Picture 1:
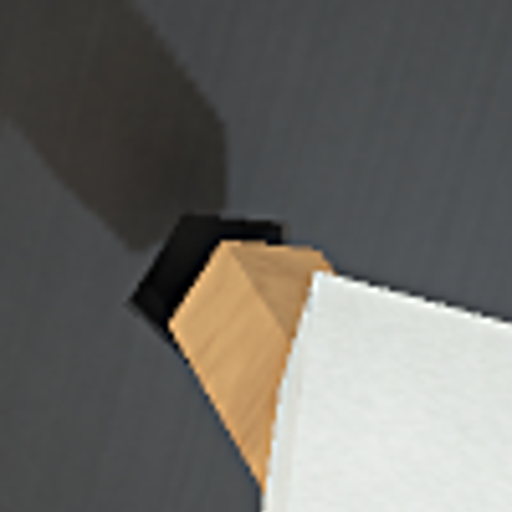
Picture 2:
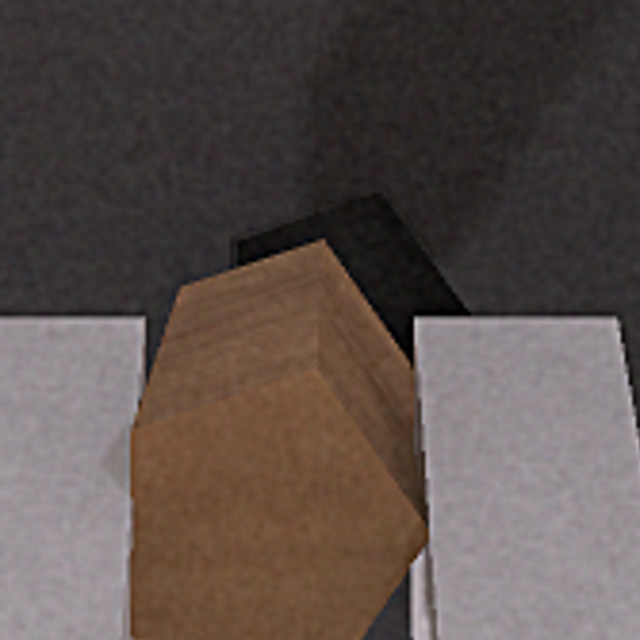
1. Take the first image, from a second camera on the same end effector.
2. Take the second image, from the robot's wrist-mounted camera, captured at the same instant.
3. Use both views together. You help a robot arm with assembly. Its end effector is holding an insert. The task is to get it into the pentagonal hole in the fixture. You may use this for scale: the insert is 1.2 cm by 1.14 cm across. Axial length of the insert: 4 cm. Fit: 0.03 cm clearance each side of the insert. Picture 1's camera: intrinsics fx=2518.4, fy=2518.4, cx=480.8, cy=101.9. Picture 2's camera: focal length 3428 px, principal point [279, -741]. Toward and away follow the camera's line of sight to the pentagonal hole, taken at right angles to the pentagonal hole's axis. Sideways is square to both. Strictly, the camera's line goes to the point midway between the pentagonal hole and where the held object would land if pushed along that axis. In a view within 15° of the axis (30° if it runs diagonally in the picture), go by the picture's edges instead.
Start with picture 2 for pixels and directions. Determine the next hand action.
Shift the insert 3.0 mm to the right and 0.9 mm toward the top of the picture. Then guide it straight in.
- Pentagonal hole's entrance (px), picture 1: [217, 286]
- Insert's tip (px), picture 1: [252, 308]
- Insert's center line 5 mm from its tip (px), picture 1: [274, 341]
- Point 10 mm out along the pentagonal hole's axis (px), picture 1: [257, 351]
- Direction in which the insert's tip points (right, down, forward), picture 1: [-0.38, -0.40, 0.84]
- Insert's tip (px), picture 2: [283, 366]
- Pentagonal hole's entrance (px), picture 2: [343, 319]
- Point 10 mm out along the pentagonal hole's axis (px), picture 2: [345, 349]
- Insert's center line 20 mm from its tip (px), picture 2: [275, 440]
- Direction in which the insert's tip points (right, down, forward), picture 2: [0.02, 0.16, 0.99]
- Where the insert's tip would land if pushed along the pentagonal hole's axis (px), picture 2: [284, 337]
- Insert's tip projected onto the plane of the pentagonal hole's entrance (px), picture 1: [216, 249]
